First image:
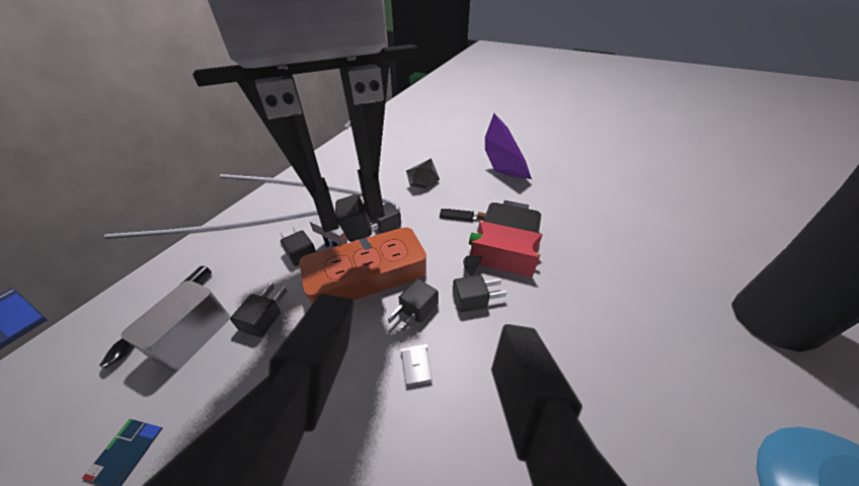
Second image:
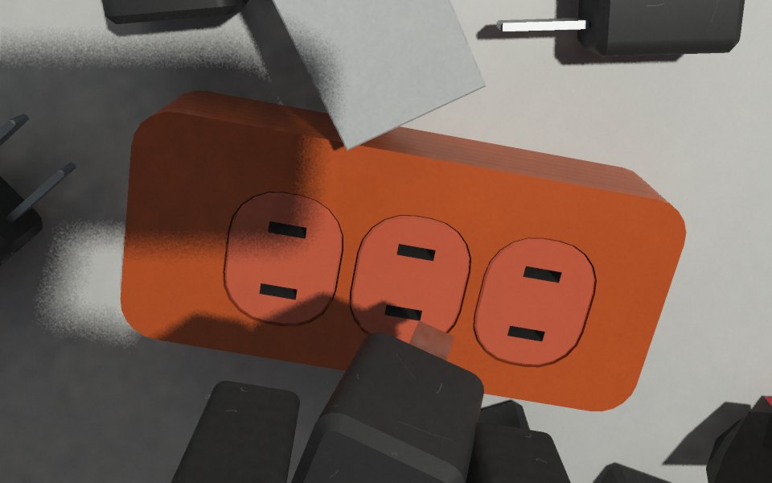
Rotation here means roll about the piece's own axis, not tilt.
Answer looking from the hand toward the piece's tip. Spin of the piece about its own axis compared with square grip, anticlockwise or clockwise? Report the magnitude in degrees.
10 degrees clockwise
